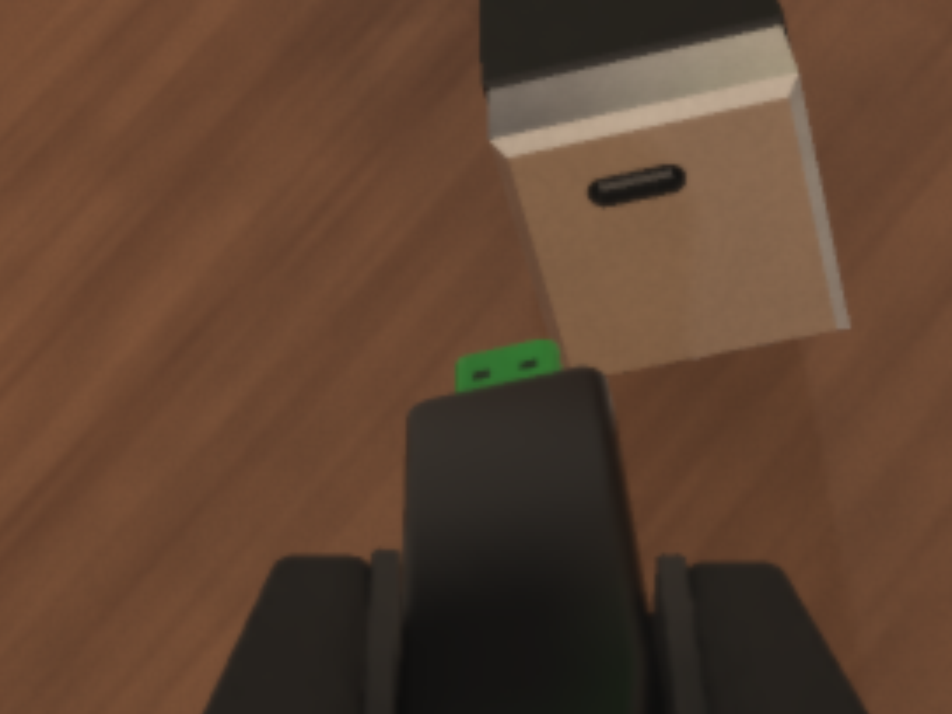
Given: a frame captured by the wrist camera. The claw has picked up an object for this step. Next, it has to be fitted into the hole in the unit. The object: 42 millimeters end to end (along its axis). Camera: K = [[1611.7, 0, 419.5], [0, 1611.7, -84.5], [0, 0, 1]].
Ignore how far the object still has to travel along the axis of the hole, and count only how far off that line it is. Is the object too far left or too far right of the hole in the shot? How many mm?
Left, 12.2 mm

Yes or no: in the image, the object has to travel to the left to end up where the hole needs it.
No

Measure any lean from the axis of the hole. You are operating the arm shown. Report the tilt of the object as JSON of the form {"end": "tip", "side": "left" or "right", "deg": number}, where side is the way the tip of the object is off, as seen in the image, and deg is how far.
{"end": "tip", "side": "left", "deg": 2}

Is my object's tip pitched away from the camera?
Yes.

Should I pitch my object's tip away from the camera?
No.
